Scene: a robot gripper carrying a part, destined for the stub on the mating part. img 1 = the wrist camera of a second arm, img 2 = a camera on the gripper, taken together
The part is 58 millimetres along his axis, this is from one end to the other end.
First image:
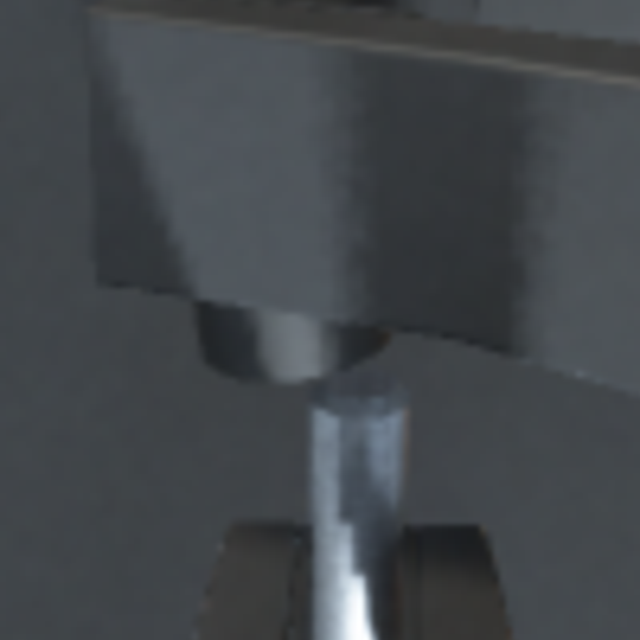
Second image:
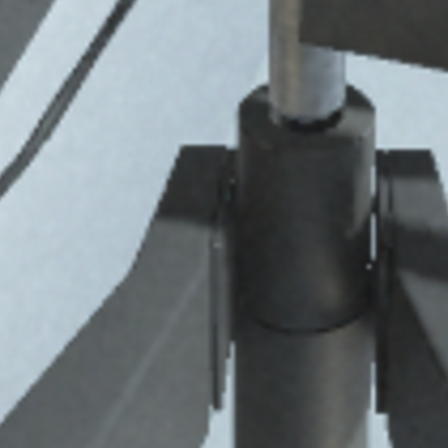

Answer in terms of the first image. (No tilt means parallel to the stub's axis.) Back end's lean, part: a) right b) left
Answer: b
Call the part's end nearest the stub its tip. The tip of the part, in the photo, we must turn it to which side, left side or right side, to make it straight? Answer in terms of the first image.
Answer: left
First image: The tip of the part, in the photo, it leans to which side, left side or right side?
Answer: right
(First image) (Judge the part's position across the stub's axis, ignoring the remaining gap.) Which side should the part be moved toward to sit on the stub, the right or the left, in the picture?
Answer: right
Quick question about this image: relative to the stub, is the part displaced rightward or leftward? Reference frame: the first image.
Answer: It's displaced leftward.
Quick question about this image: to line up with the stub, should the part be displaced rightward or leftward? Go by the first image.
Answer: It should be displaced rightward.
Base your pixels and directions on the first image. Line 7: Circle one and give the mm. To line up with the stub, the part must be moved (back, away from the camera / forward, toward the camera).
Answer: Forward, toward the camera, 1 mm
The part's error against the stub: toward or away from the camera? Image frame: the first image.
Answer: Away
